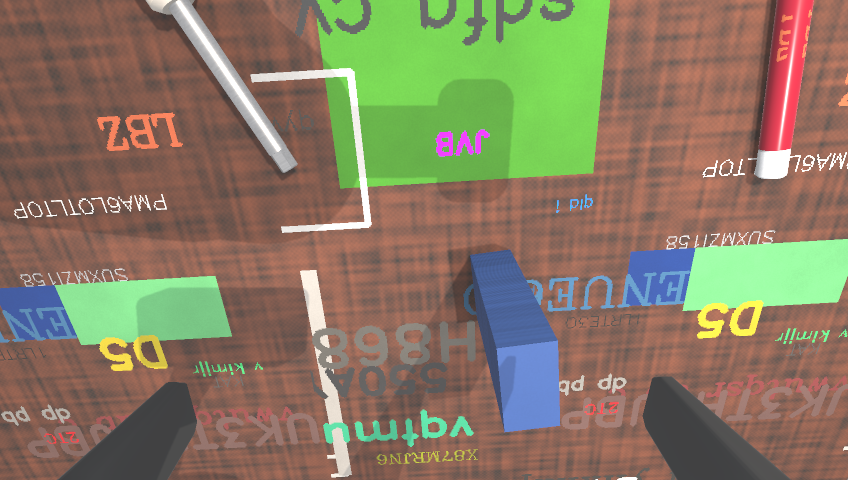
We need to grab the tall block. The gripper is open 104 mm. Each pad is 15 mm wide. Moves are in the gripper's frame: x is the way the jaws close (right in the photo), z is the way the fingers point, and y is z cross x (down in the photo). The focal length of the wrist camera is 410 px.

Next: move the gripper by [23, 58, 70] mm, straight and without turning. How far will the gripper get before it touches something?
All the way

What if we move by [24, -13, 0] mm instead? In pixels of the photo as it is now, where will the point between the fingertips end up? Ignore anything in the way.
[532, 353]

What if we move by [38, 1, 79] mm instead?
[512, 259]

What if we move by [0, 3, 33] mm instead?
[420, 330]
